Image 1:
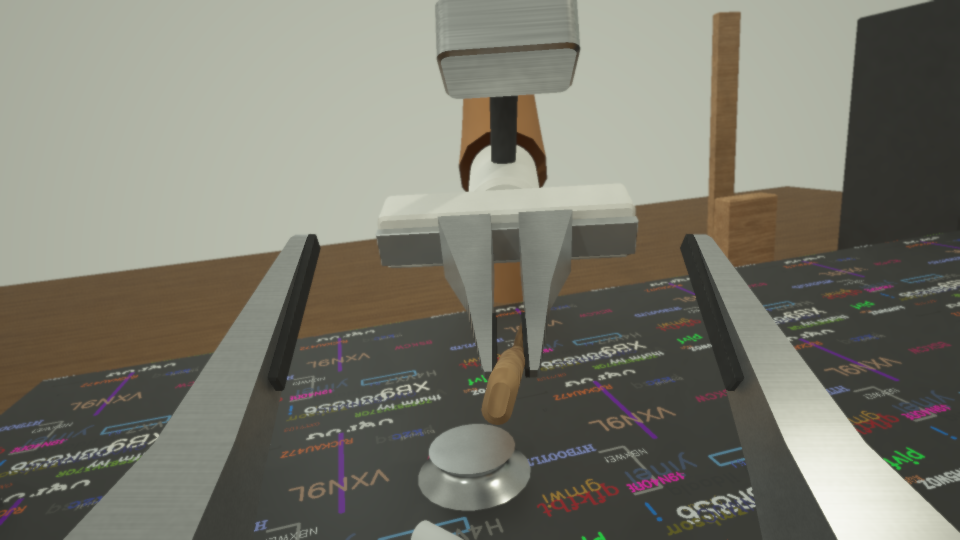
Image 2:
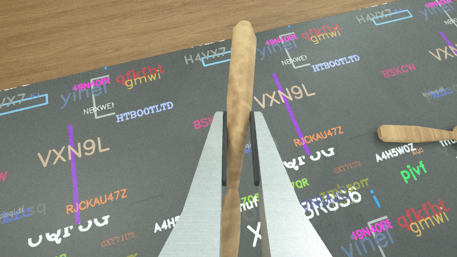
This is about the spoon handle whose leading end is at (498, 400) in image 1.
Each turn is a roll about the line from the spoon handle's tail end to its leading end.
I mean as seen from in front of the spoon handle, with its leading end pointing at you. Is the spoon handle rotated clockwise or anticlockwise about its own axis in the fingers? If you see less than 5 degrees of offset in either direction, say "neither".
Clockwise

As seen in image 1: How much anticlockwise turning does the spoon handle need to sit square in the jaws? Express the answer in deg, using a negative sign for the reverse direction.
17

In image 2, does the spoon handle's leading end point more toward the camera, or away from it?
Away

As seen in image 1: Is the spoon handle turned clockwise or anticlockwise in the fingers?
Clockwise
